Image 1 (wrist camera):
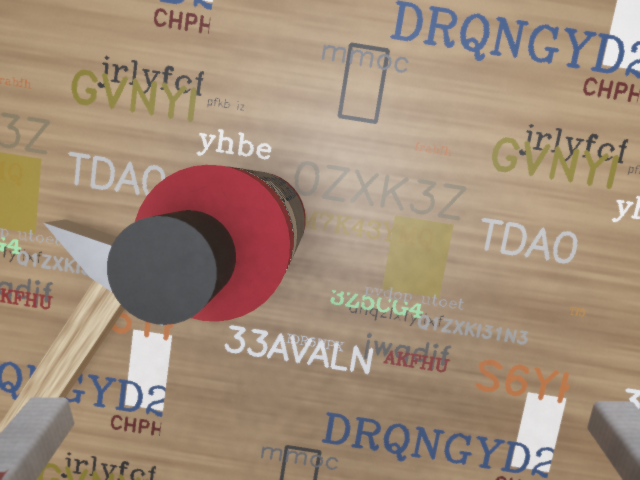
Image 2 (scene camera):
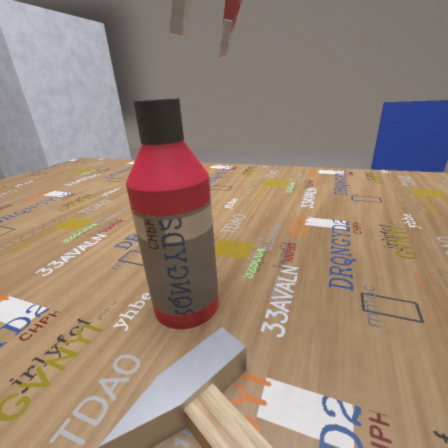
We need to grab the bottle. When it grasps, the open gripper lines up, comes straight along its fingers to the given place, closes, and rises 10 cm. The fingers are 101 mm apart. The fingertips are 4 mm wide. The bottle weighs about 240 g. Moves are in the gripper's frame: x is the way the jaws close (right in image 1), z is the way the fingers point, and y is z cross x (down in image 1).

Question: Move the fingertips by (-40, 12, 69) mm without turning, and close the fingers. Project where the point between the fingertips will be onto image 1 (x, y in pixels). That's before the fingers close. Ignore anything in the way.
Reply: (211, 293)

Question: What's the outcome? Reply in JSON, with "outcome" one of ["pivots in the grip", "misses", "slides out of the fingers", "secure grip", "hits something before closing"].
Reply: {"outcome": "slides out of the fingers"}
